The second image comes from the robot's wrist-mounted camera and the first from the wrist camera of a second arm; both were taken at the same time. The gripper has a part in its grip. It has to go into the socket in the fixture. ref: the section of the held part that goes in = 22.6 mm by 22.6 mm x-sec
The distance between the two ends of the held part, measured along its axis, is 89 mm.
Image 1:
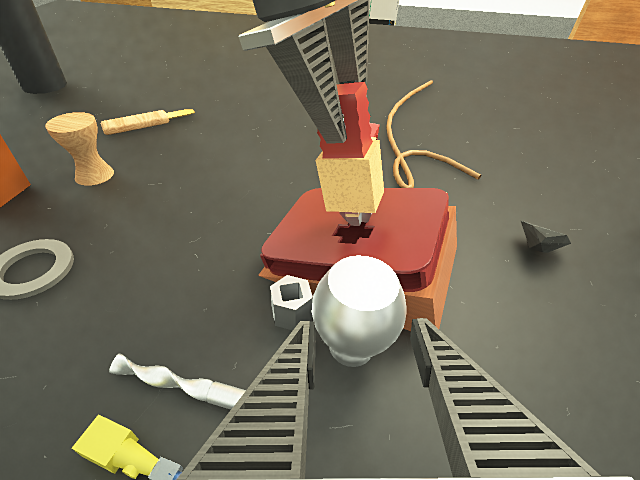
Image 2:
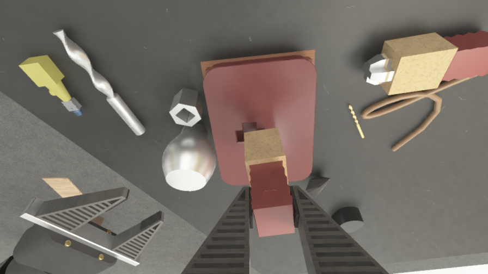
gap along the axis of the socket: 2.9 mm
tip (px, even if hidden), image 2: [261, 137]
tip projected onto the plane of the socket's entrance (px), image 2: [261, 136]
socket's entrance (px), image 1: [353, 230]
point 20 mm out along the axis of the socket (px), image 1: [347, 206]
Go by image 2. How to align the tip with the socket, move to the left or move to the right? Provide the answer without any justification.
left
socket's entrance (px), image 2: [250, 136]
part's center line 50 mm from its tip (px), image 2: [267, 175]
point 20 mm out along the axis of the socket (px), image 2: [251, 147]
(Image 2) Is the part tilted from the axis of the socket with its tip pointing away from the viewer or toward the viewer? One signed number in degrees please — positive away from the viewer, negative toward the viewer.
-3
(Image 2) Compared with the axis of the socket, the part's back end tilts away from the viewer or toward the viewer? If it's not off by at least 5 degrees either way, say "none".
none
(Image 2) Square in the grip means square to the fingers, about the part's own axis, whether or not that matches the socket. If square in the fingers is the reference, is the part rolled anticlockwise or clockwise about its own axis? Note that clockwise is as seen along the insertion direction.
anticlockwise
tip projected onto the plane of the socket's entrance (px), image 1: [358, 222]
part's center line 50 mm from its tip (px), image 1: [348, 153]
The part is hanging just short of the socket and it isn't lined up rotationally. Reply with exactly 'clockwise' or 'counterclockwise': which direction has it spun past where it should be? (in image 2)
counterclockwise
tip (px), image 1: [358, 219]
